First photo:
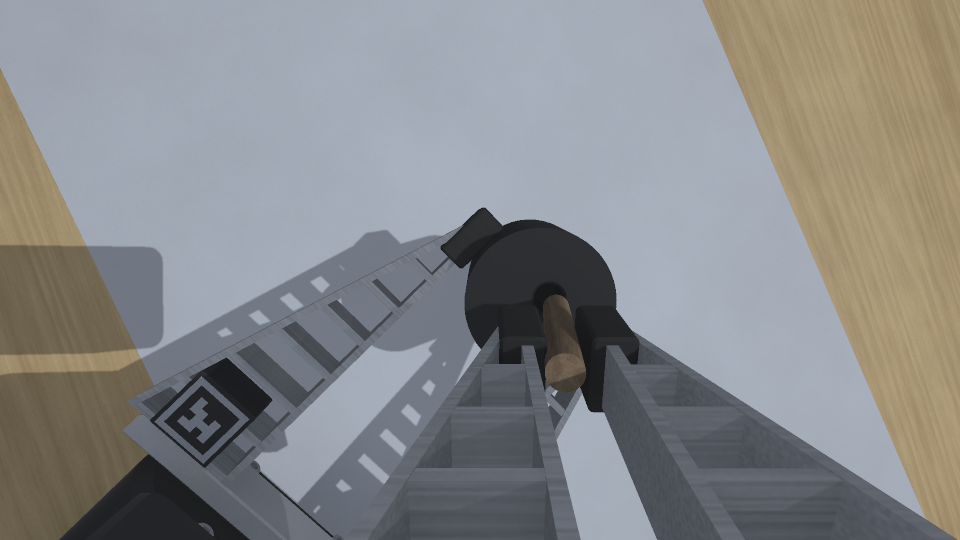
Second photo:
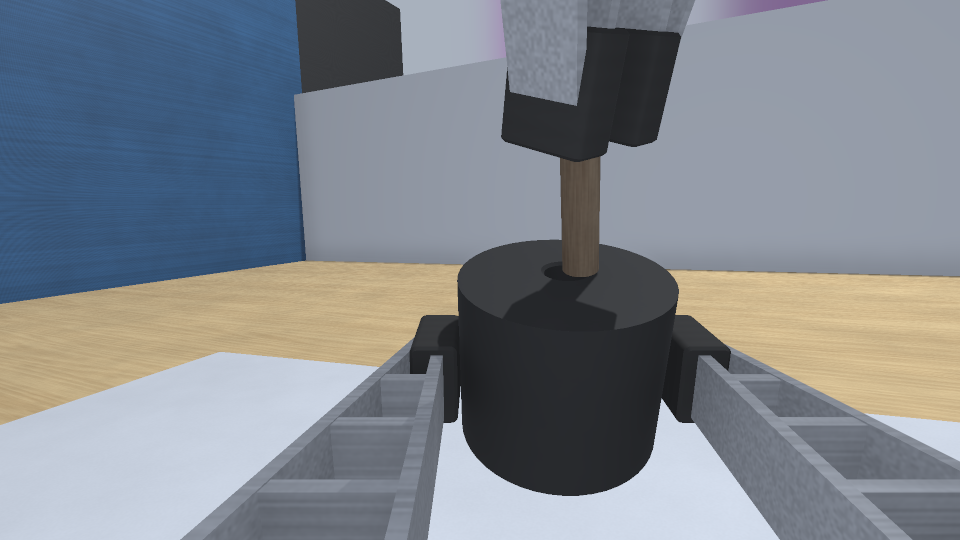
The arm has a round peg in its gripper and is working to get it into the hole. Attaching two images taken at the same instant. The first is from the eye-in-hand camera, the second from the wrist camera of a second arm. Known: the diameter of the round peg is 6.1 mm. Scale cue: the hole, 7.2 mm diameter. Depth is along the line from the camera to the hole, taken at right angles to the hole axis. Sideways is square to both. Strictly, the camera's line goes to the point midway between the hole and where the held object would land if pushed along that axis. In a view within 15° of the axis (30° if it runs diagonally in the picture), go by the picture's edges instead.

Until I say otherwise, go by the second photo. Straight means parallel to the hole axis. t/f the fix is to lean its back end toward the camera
false
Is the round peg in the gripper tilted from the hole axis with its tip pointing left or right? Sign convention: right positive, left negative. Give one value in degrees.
4
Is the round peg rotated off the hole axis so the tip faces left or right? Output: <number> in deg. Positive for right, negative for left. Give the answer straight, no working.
4
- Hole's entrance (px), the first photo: [548, 298]
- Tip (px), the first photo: [556, 307]
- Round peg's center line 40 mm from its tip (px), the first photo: [564, 367]
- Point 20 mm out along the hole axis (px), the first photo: [562, 321]
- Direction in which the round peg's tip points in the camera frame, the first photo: [0.11, -0.15, 0.98]
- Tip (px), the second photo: [580, 268]
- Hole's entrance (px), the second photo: [565, 270]
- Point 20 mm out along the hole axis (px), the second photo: [572, 152]
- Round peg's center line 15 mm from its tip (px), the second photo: [580, 183]
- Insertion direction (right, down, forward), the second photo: [0.01, 0.92, 0.40]
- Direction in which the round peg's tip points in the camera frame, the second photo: [0.10, 0.88, 0.46]
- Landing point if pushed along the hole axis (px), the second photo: [580, 271]
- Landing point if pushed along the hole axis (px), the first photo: [555, 306]
